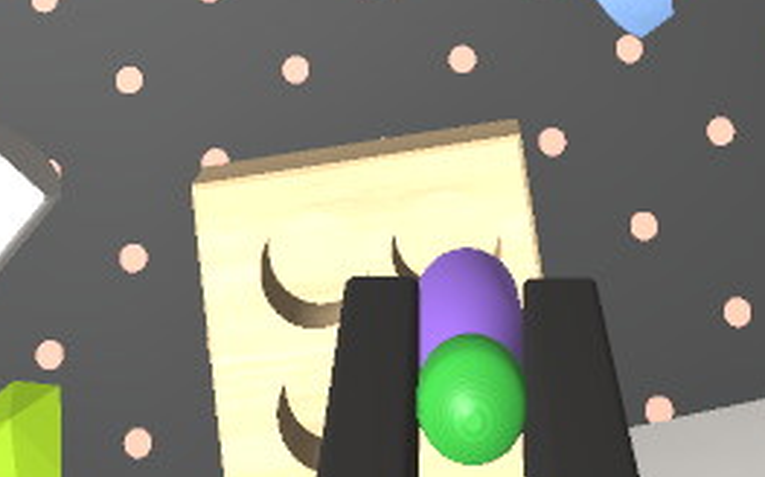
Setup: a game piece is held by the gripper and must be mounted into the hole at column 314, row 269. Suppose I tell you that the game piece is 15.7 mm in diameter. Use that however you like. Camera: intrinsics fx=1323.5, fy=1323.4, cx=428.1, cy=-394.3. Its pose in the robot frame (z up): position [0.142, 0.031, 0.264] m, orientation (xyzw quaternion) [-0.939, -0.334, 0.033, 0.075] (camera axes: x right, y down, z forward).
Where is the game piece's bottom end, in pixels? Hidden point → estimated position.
(467, 302)

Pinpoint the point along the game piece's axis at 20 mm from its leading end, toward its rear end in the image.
(469, 353)

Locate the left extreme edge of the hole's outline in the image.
(260, 262)

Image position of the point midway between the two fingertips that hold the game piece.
(470, 361)

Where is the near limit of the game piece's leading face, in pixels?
(472, 250)

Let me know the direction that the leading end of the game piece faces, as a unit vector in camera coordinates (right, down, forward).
[0.01, 0.18, 0.98]

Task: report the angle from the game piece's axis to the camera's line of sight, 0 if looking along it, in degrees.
18

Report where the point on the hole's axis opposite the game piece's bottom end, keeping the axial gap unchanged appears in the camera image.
(307, 295)

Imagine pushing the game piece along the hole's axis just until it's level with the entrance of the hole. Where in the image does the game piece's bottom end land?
(465, 276)

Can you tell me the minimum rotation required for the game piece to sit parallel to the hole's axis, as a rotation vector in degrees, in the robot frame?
[1, 0, 0]

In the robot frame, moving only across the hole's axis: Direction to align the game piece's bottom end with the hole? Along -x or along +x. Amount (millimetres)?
19 mm -x

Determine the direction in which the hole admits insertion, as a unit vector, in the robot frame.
[0.00, 0.00, -1.00]

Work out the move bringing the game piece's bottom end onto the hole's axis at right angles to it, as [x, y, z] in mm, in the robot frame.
[-19.0, -14.4, 0.0]

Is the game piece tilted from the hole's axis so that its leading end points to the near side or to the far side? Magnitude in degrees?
1 deg to the far side
